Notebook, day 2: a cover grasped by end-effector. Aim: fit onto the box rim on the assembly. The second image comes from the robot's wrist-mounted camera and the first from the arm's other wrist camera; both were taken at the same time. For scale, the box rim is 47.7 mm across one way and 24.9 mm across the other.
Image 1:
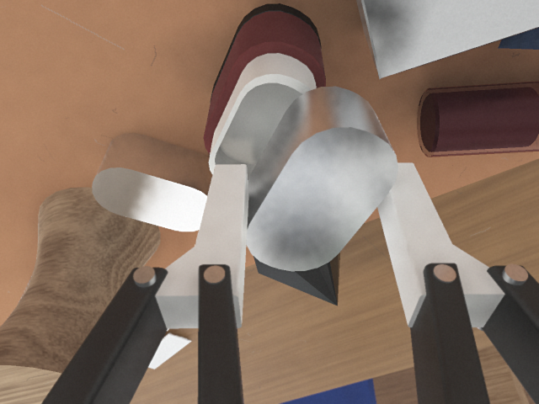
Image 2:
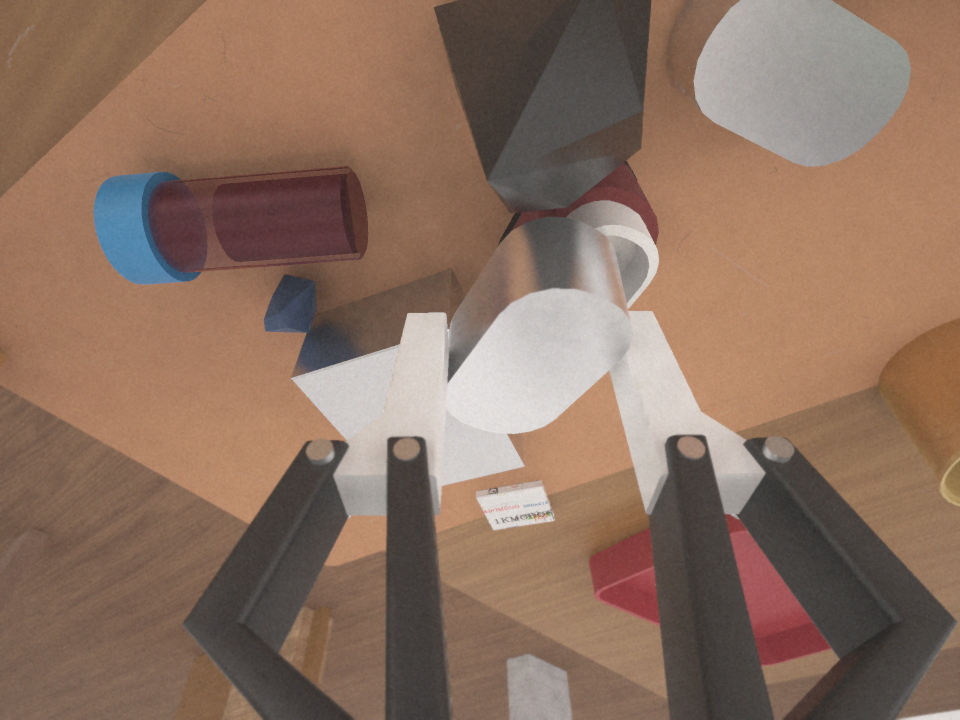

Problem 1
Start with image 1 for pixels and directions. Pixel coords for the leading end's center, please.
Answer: [308, 161]
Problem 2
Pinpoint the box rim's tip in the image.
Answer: [260, 139]
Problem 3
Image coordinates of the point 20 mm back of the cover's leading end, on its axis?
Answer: [315, 200]
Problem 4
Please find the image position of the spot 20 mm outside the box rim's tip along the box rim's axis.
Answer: [258, 182]
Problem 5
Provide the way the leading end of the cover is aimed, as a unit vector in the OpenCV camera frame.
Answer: [-0.03, -0.63, 0.78]
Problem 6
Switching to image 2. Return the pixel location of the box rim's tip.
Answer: [582, 303]
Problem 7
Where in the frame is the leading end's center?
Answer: [527, 301]
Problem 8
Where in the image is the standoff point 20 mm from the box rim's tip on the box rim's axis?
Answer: [595, 353]
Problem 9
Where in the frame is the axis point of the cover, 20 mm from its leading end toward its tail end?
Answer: [529, 360]
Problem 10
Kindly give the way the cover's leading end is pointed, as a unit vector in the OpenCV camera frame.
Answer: [0.04, -0.76, 0.65]
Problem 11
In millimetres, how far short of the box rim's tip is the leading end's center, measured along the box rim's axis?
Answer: 5 mm
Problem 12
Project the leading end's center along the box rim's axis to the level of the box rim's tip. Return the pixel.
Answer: [526, 289]
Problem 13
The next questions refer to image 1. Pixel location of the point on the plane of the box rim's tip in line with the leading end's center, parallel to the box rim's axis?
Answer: [307, 151]
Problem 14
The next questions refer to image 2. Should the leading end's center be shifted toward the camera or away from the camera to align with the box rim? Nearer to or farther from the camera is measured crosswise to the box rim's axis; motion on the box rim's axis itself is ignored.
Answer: away
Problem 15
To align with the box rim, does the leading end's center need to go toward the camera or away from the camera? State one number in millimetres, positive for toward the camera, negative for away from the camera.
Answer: -8
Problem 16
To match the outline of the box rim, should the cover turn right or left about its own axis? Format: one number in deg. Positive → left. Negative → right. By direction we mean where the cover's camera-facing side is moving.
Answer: +1
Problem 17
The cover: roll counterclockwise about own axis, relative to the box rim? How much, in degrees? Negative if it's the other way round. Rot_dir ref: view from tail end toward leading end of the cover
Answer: -1
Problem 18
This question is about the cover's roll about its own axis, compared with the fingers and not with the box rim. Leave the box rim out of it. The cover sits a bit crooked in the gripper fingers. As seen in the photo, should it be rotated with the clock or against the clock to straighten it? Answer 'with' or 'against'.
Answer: against
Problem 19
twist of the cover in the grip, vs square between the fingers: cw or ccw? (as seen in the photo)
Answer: cw
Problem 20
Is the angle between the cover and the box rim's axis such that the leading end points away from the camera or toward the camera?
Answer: toward
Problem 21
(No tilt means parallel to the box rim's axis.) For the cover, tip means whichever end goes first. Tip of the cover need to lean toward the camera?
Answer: No
